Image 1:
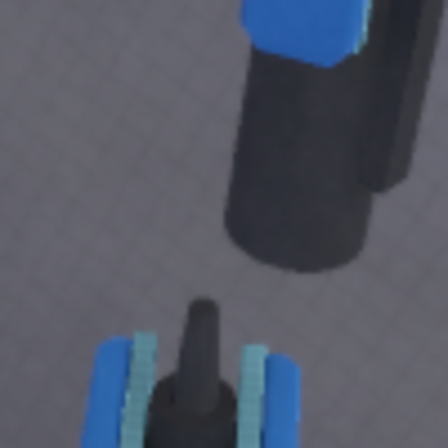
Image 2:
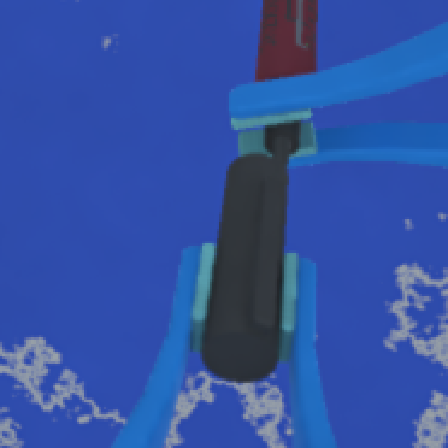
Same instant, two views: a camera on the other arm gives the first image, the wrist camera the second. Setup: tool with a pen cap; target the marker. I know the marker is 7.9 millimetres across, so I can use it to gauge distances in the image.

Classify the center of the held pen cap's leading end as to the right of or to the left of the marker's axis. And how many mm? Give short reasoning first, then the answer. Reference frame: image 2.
Leading end at (257, 175), marker at (279, 177)
Gap along the axis ≈ 6.2 mm
Pushed straight on, it lands at (259, 153)
Its miss has a component of 21.8 px to the left
Scale that way ≈ 5.33 px/mm
Offset = 21.8 / 5.33 = 4.1 mm
Answer: 4.1 mm left
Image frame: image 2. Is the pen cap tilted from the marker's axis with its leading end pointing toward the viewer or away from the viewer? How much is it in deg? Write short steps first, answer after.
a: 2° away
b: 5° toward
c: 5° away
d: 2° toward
Leading end at (257, 175)
30 mm back along its center line: (244, 303)
If it were straight, that would be at (246, 309)
The difference has a component of 5.4 px toward the viewer
At about 4.14 px/mm, that's 5.4 / 4.14 = 1.3 mm
Its back end leans asin(1.3 / 30) = 2° that way, so its leading end points away from the viewer
Answer: a
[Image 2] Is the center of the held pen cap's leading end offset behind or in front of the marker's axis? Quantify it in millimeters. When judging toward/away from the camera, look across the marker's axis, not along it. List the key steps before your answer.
Image 2: leading end at (257, 175), marker at (279, 177)
Image 1: leading end at (293, 231), marker at (203, 306)
Let g be the gap along the axis, d the offset away from image 2's camera, and s the offset to the right in image 2
s ≈ -4.1 mm
In image 2 it looks 0.0 mm out along the axis: 0.69 g + 0.72 d + 0.01 s = 0.0
In image 1 it looks 6.5 mm across the axis (right is positive): -0.98 d - 0.2 s = 6.5
Solving: g = 6.1 mm, d = -5.8 mm
Answer: 5.8 mm in front
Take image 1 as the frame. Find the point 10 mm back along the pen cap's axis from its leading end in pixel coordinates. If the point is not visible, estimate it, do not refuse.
(313, 125)
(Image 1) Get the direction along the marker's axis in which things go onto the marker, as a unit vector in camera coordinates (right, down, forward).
[-0.07, 0.88, 0.47]
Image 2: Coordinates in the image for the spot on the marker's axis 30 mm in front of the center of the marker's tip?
(272, 303)
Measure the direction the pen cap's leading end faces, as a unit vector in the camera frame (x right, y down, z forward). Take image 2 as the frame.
[0.10, -0.56, 0.82]
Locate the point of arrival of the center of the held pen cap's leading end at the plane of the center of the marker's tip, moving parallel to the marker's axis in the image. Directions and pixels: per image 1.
(285, 293)
